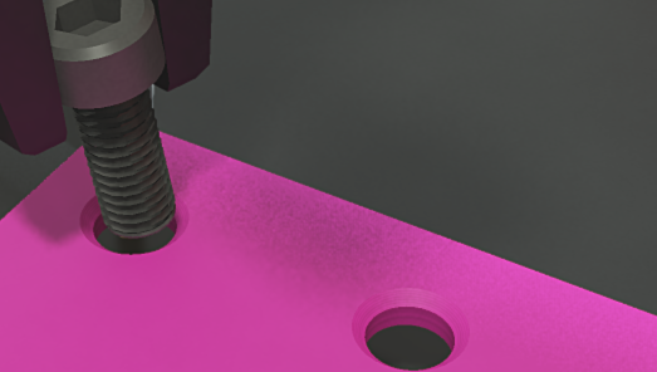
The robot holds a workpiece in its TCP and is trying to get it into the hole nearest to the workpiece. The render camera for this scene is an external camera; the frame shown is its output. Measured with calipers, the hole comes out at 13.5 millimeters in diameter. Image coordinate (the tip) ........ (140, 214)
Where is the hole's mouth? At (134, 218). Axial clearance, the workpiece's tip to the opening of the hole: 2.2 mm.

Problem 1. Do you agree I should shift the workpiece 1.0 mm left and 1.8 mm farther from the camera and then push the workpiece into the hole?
Not yet. Tilt the workpiece's tail end 8° right, pivoting on its tip. Then make that move, and slide it straight in.

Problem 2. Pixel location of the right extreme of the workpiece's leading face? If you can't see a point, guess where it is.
(176, 208)

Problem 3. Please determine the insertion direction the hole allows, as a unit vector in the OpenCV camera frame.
[-0.01, 0.74, 0.67]

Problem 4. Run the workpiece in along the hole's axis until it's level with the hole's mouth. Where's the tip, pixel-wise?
(141, 224)

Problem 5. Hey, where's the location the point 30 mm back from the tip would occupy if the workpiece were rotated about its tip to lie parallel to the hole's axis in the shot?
(130, 58)

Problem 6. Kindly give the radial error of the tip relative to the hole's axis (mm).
2.0 mm
